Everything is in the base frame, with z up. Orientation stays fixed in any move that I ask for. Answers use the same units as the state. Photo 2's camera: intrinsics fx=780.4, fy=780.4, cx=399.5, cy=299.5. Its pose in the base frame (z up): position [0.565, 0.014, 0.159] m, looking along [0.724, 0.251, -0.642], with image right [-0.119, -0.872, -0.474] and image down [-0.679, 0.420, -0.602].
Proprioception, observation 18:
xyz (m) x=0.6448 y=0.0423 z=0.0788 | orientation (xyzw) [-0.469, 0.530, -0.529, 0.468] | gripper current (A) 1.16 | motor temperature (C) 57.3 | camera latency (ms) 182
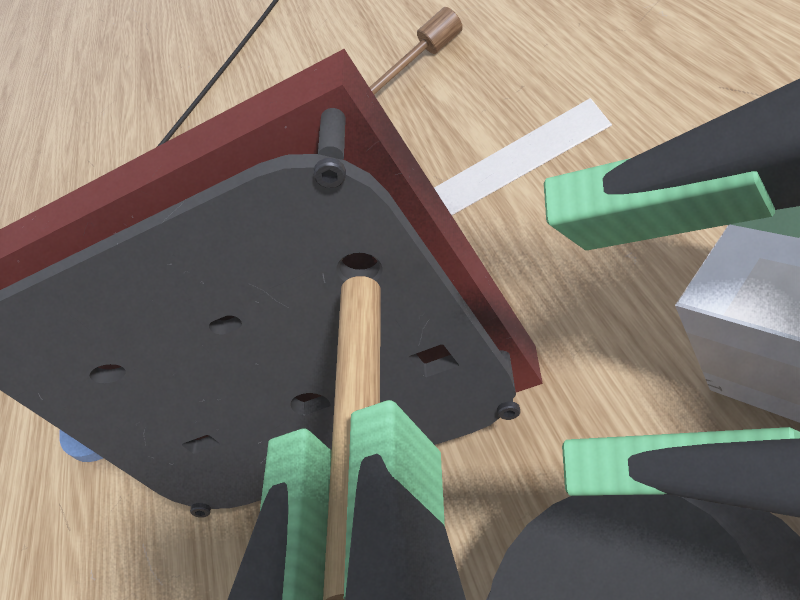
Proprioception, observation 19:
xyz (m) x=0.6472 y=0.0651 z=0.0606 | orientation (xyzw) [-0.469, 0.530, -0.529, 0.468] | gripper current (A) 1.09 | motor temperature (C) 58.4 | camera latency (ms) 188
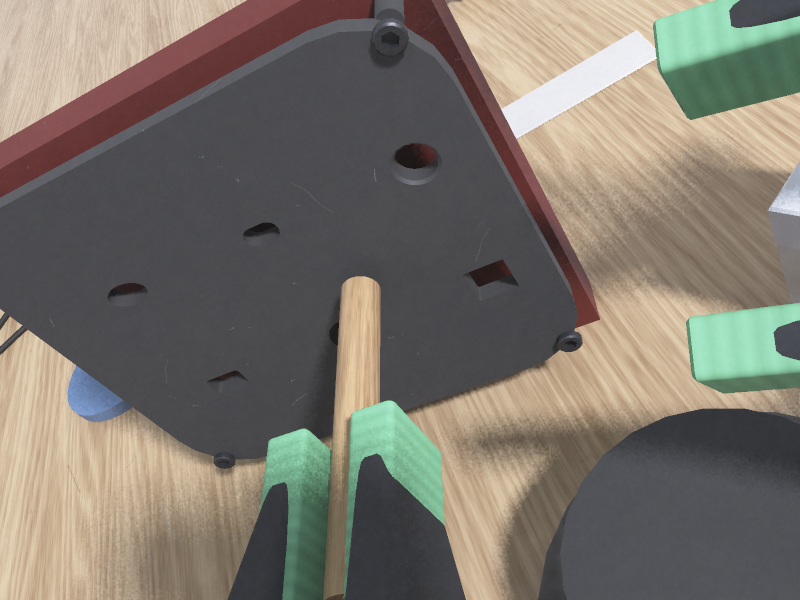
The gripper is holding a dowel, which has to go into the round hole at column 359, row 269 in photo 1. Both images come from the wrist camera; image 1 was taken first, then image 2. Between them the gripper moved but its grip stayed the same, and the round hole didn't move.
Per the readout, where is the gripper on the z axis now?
0.0606 m
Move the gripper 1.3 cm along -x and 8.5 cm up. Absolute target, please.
x=0.6342 y=0.0651 z=0.1456
